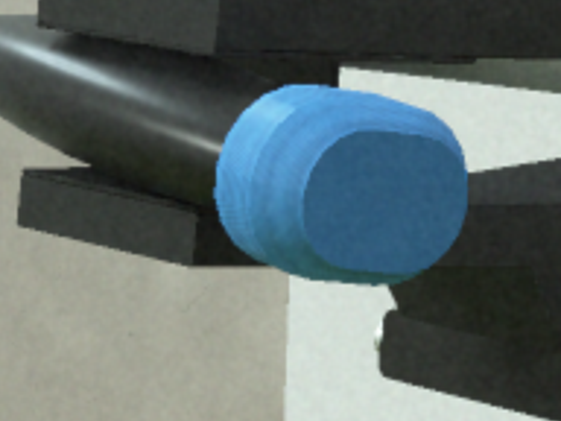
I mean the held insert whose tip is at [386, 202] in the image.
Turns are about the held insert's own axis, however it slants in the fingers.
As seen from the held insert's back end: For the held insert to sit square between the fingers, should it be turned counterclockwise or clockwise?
clockwise
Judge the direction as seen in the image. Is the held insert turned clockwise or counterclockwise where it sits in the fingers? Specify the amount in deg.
clockwise, 4 deg
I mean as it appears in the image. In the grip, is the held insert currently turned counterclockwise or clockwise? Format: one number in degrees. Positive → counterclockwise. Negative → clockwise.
-4
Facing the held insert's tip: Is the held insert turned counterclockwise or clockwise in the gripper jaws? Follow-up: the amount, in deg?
clockwise, 4 deg
